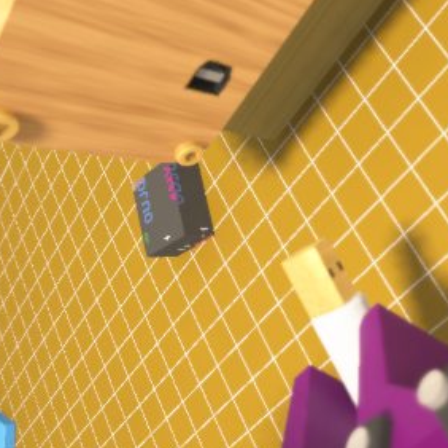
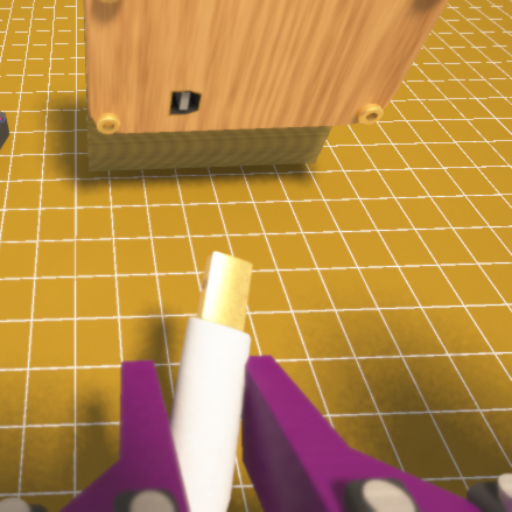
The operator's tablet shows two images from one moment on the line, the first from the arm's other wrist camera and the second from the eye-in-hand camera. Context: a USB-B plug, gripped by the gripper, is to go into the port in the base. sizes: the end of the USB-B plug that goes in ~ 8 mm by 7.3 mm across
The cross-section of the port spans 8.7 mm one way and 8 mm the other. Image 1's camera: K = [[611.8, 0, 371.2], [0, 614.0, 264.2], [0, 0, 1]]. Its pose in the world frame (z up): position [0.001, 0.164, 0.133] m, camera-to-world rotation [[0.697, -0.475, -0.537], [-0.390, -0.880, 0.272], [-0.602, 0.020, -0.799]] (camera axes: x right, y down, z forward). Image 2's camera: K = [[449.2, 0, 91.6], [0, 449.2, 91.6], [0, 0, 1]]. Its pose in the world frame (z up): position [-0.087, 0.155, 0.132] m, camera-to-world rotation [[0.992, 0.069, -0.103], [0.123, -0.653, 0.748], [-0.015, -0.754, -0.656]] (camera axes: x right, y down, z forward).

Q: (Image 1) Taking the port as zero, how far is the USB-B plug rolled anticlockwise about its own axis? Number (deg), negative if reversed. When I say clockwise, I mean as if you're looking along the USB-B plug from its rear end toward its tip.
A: -0.5
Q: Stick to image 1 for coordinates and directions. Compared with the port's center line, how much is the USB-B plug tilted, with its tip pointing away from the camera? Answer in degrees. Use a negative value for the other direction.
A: -29.6
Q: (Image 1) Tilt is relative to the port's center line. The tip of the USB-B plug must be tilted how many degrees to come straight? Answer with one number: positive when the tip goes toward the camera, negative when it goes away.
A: -29.6°
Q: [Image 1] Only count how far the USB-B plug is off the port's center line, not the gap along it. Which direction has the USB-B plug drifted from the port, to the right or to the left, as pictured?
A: It has drifted to the left.
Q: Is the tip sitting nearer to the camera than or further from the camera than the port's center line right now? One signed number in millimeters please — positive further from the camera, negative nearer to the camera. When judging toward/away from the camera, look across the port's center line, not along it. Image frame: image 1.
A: -1
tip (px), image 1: (306, 248)
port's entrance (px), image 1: (211, 77)
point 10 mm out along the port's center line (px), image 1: (230, 111)
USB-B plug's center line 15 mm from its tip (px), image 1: (343, 318)
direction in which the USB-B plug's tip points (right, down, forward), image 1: [-0.45, -0.88, -0.15]
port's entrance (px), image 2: (185, 103)
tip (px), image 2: (229, 259)
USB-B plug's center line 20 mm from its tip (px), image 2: (211, 375)
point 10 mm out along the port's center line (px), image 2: (192, 129)
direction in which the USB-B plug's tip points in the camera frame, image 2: [0.29, -0.86, 0.41]
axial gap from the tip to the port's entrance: 46 mm
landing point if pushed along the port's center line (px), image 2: (184, 100)
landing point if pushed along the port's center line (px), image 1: (206, 78)
